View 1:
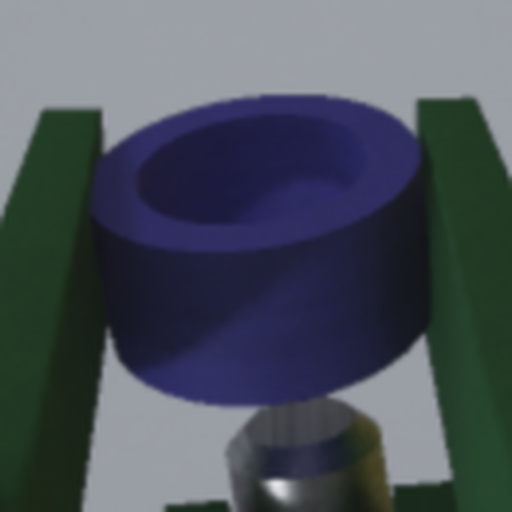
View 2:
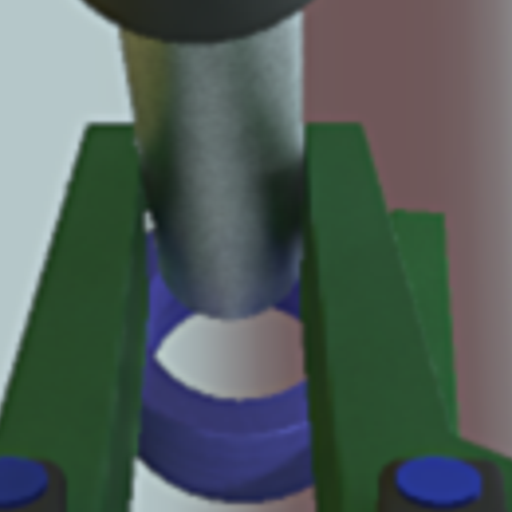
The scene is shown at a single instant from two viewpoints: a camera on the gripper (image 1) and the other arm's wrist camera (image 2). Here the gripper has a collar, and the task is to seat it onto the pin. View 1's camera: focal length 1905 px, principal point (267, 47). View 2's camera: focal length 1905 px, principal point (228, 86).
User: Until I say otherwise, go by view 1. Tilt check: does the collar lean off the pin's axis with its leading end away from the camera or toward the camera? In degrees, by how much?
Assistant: away, 9 degrees
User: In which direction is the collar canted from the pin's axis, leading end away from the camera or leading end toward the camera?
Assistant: away
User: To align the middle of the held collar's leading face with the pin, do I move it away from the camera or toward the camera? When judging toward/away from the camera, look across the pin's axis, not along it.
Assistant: away
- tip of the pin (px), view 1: (299, 420)
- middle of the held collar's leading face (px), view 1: (273, 315)
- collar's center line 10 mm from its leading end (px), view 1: (257, 209)
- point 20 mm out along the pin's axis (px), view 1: (263, 198)
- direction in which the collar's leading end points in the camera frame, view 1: [0.13, 0.91, 0.39]
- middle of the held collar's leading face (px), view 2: (241, 312)
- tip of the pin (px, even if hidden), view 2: (230, 261)
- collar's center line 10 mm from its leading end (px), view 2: (241, 364)
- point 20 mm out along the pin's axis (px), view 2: (238, 343)
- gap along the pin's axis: 10.1 mm
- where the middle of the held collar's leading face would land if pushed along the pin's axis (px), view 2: (238, 269)
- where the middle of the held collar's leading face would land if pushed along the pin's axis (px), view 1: (291, 426)
